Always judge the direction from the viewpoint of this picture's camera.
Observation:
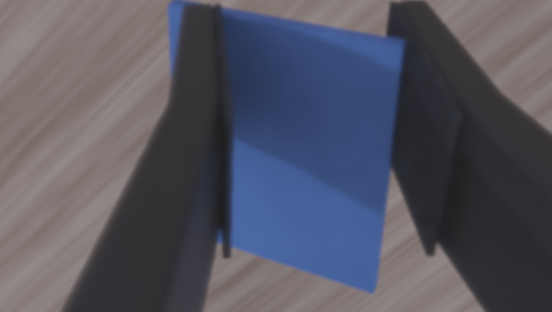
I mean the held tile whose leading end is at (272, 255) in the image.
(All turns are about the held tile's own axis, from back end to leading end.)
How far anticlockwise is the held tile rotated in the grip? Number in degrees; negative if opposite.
-27
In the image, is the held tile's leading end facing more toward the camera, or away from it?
Away
